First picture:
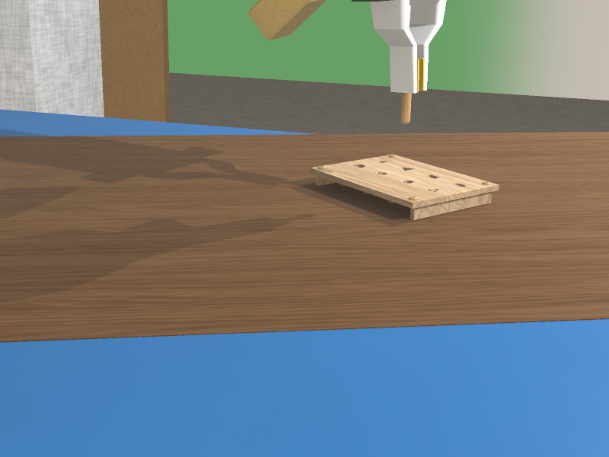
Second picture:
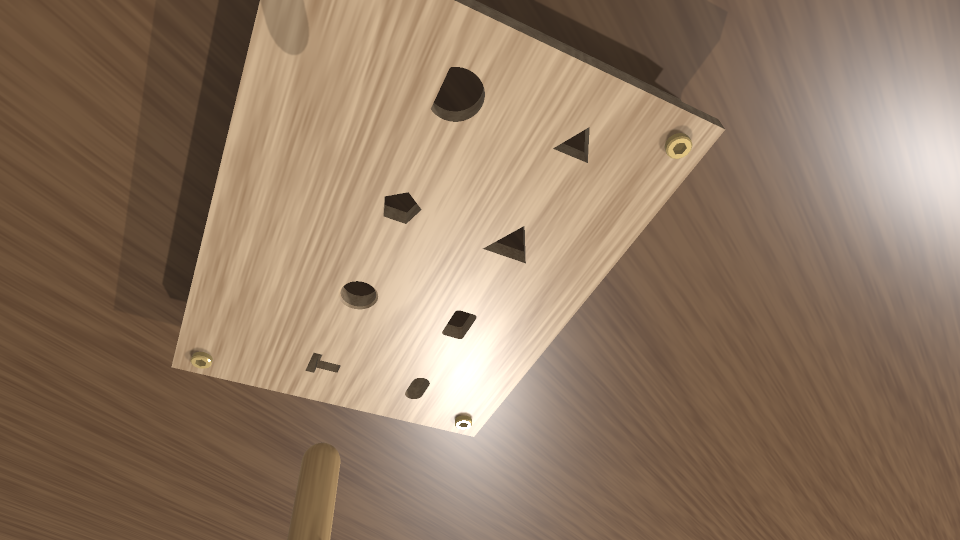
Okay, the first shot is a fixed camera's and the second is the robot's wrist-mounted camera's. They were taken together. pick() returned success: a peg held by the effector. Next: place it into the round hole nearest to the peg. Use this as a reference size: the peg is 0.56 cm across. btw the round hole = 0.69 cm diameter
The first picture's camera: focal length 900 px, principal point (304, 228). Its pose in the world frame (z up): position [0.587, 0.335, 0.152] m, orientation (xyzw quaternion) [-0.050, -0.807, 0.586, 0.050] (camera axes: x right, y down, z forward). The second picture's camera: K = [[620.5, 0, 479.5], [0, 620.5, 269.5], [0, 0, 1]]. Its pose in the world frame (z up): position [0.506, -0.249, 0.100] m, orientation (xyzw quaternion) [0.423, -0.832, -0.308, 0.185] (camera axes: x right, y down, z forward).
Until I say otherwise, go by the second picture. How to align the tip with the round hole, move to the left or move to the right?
right

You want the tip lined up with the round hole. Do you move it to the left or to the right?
right

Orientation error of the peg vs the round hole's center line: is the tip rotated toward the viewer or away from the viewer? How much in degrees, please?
0.0°

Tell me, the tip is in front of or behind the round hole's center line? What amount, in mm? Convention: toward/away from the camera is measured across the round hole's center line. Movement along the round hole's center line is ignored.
in front, 2.6 mm

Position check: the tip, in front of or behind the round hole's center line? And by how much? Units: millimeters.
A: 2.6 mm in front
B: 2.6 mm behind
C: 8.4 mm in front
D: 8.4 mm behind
A
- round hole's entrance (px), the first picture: (407, 181)
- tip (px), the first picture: (405, 124)
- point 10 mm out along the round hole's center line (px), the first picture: (408, 165)
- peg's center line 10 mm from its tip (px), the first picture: (406, 107)
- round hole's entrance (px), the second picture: (358, 295)
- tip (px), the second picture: (323, 445)
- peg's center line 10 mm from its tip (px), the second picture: (313, 509)
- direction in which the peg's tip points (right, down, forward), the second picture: [-0.05, -0.67, 0.74]
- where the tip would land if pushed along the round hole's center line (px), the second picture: (349, 284)
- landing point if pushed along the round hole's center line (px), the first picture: (401, 181)

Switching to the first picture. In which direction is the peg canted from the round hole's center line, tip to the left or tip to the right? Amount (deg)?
0.0°
